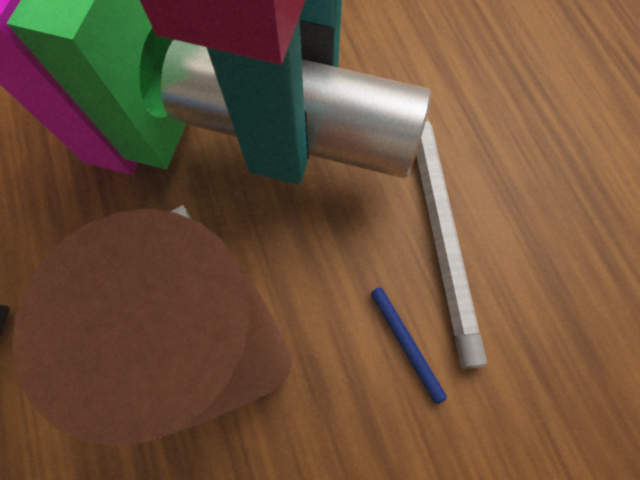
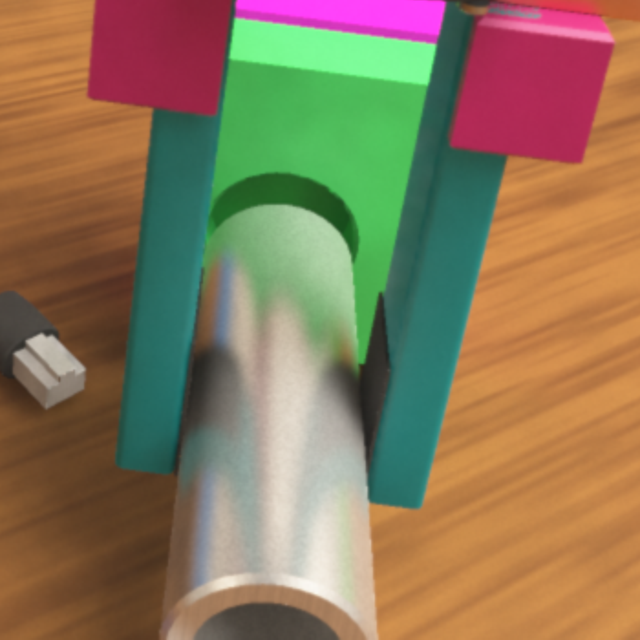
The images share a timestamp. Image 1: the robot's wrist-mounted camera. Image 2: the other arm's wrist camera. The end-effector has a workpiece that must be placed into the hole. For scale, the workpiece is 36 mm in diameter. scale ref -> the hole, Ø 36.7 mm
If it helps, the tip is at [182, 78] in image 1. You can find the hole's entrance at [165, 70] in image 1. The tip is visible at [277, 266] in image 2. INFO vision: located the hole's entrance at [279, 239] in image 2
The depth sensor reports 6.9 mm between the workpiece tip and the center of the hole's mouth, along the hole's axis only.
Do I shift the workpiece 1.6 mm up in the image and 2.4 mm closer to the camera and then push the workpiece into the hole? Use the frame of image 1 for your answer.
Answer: Yes. It's already straight, so go ahead.
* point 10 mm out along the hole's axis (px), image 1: [187, 75]
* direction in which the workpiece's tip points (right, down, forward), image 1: [-0.96, -0.26, 0.08]
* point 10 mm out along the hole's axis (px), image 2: [278, 265]
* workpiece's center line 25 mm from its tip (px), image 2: [275, 337]
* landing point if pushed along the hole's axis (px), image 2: [277, 249]
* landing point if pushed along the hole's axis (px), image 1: [167, 75]
